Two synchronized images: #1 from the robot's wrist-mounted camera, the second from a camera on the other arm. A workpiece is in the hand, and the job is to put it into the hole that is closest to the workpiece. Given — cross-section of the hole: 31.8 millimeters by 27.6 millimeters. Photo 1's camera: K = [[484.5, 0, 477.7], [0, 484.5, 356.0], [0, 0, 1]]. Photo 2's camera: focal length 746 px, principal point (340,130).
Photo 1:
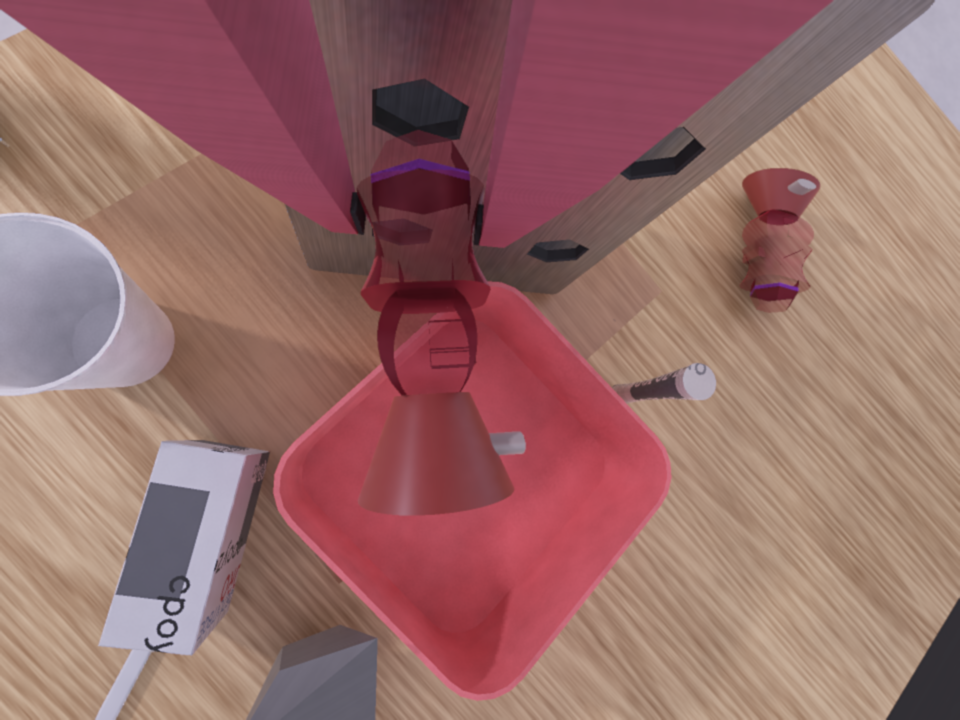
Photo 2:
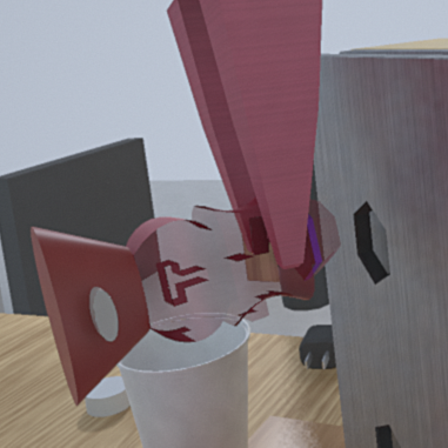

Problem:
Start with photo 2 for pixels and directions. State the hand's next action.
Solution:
Swing the workpiece's tail end 4.8 deg toward the top of the picture and 5.0 deg away from the viewer, pivoting on its tip. Twist it 8.2 deg clockwise, as seen from its tail end. Move the workpiece 8.9 mm toward the bottom of the picture and 3.3 mm away from the viewer. Then guide it straight in.
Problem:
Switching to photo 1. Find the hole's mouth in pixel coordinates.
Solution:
(419,116)
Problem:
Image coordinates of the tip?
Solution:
(419,150)
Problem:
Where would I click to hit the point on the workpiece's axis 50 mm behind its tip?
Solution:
(428,316)
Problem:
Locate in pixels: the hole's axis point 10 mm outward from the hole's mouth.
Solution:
(417,144)
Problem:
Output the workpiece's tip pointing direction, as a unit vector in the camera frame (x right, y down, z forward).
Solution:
[-0.06, -0.99, 0.09]
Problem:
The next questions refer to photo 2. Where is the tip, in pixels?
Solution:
(326,229)
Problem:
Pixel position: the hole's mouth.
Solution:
(370,243)
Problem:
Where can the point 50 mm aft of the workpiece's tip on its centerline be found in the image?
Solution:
(200,269)
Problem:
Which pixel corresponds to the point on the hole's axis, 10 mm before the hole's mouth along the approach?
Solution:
(347,248)
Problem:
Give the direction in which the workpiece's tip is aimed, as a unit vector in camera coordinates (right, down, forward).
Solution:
[0.86, -0.21, 0.47]
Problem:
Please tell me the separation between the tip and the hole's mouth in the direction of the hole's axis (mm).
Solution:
17.8 mm
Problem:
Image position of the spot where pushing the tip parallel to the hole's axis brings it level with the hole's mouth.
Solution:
(368,219)
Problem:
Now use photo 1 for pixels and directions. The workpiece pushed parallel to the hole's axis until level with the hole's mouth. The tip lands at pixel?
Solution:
(423,96)
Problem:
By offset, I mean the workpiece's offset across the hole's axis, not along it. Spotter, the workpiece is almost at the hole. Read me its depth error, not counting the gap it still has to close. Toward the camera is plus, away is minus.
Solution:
+9.4 mm
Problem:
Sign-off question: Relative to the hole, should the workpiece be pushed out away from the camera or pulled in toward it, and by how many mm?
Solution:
Out away from the camera, 9.4 mm
